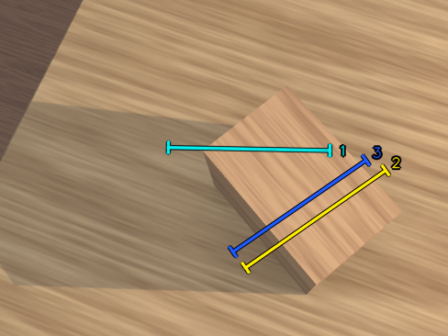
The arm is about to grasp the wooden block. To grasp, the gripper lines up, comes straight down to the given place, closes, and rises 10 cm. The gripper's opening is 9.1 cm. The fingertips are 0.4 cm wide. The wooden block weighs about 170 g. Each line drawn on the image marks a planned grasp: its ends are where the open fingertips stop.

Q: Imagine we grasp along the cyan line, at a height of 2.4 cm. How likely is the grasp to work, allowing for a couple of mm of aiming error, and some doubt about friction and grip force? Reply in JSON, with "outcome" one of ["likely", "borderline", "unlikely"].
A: {"outcome": "unlikely"}
